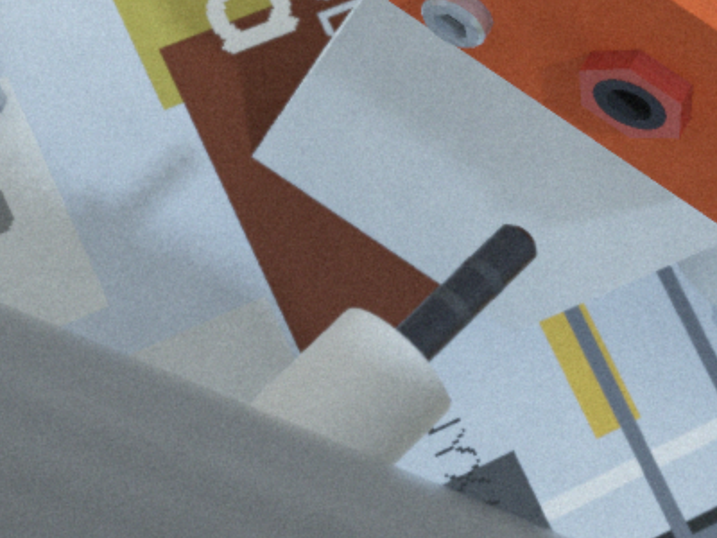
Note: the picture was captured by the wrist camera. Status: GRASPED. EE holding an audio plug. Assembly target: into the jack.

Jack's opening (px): (629,104)
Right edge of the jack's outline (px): (651,115)
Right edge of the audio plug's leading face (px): (535,248)
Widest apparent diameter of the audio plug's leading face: 33 px
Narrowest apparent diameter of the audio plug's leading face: 14 px
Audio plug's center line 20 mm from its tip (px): (339,416)
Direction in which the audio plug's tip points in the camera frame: [0.72, -0.65, 0.23]
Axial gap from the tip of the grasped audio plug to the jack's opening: 16.1 mm
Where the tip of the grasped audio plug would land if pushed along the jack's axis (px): (620,74)
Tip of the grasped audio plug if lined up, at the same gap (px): (534,264)
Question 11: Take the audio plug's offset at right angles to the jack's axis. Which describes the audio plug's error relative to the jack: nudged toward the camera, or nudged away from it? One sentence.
It's nudged toward the camera.
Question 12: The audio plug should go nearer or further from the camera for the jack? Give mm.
Further, 3.4 mm.
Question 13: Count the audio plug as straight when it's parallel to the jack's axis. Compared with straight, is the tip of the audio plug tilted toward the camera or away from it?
The tip is tilted 2.0° away from the camera.
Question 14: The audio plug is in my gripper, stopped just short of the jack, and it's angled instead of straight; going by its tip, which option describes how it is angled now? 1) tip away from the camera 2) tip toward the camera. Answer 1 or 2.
1
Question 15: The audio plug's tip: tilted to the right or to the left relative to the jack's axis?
Right
